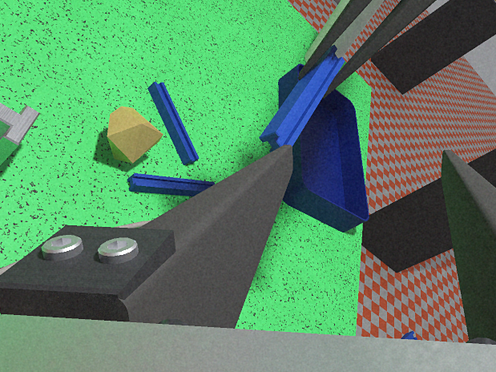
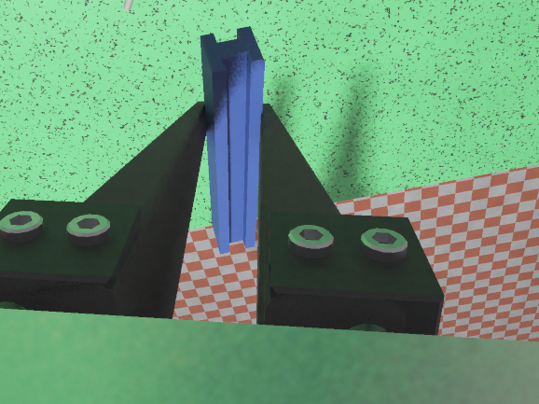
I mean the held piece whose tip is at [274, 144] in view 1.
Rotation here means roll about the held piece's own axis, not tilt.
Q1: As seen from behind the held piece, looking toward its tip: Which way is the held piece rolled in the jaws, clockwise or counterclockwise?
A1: Counterclockwise
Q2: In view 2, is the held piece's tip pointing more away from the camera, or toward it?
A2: Away
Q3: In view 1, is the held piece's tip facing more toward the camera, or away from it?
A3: Toward
